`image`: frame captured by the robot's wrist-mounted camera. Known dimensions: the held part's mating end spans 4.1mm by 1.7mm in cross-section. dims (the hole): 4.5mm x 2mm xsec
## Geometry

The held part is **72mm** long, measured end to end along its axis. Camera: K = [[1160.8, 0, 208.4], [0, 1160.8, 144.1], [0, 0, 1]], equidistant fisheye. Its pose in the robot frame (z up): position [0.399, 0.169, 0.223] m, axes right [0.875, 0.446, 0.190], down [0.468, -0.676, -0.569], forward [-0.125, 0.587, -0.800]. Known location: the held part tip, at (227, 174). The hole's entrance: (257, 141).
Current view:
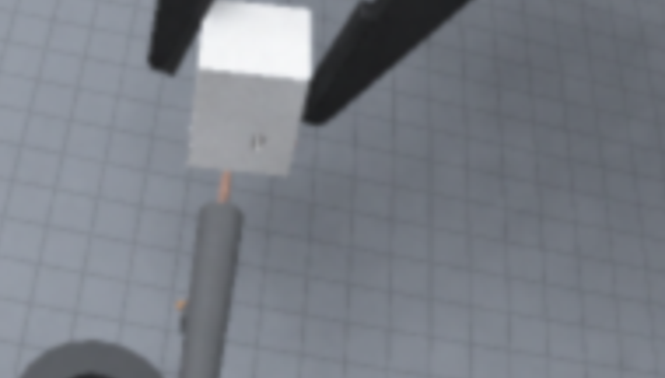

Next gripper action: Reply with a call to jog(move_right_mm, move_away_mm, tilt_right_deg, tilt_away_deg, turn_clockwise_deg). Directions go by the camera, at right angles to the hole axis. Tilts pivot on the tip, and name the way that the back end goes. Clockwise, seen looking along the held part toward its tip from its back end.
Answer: jog(4.5, 7.6, 2, 9, 3)
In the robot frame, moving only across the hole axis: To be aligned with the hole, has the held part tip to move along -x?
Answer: No
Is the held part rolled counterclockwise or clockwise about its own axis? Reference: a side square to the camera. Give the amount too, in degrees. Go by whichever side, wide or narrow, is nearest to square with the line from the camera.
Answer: Hard to tell from this view: probably between 8 degrees clockwise and 42 degrees counterclockwise. A closer look or another angle would help.
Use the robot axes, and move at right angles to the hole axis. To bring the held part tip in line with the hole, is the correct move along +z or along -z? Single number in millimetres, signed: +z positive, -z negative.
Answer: -6.7
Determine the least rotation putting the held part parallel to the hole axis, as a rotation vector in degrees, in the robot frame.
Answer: [8, 4, 4]
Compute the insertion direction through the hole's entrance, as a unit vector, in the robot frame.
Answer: [-0.38, 0.92, -0.09]
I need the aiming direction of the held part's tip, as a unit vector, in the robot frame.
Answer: [-0.30, 0.92, -0.23]
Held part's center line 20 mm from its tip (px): (214, 268)
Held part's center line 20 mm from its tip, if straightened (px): (219, 283)
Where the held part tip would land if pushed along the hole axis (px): (231, 108)
